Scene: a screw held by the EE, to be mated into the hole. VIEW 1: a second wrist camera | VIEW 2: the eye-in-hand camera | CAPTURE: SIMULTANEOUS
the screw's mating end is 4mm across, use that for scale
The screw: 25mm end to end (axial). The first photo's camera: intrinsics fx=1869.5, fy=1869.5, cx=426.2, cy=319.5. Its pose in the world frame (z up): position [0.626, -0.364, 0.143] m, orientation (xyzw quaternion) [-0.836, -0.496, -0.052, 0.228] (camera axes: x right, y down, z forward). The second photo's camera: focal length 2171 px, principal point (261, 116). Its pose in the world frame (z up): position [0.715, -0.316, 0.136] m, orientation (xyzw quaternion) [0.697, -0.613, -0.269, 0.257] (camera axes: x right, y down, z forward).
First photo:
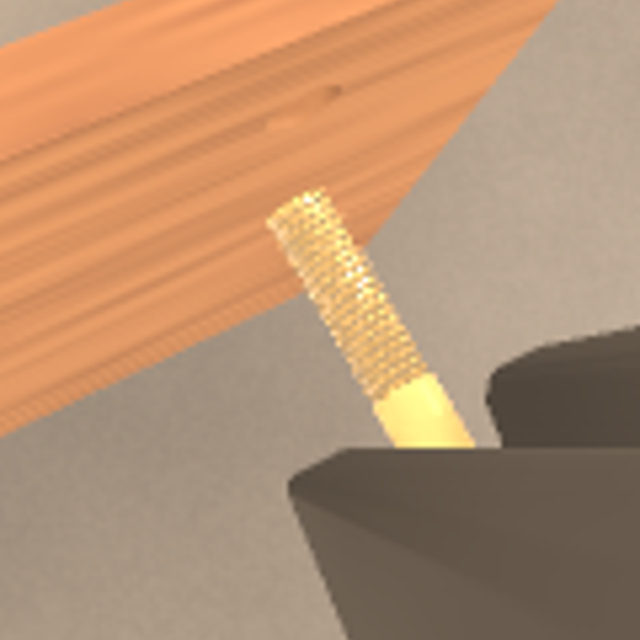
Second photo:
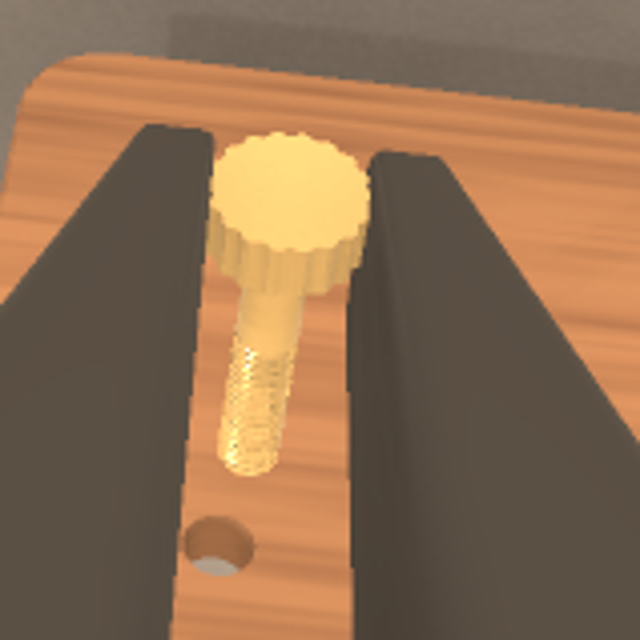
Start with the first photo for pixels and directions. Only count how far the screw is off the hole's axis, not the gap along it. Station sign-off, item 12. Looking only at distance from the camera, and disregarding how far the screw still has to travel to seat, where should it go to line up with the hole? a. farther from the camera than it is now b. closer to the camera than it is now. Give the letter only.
b

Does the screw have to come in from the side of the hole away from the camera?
Yes
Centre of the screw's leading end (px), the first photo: (295, 205)
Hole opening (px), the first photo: (304, 108)
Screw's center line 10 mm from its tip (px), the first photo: (383, 356)
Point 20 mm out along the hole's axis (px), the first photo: (488, 421)
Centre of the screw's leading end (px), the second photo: (247, 452)
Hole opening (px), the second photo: (218, 545)
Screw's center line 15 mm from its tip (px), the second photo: (272, 302)
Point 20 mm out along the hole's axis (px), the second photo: (249, 346)
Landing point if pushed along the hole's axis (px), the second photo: (242, 485)
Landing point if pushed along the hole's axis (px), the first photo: (264, 152)
